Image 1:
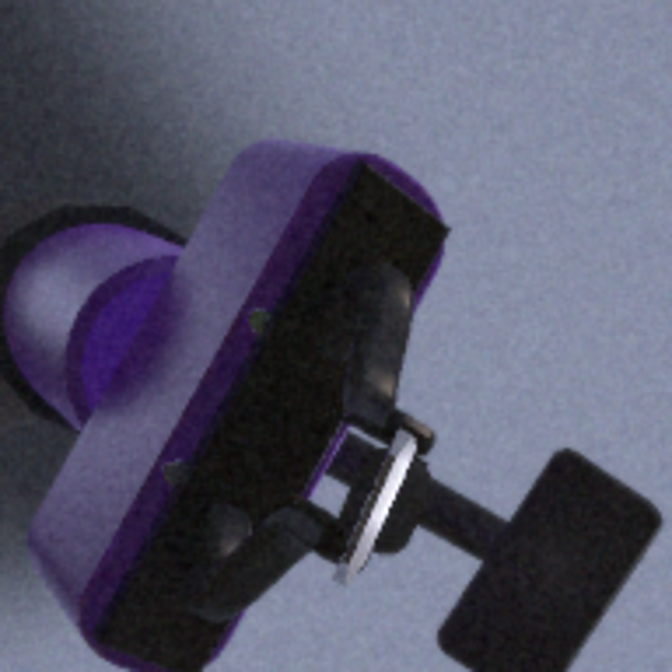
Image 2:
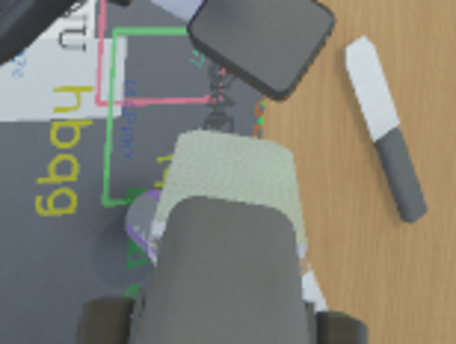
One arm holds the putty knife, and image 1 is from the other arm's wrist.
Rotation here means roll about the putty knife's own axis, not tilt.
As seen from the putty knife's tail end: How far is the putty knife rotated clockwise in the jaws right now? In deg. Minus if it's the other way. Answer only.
5
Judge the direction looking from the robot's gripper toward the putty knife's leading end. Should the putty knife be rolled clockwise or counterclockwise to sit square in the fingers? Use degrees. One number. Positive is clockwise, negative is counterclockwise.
-5
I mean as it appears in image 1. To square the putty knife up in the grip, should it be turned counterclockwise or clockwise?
Clockwise
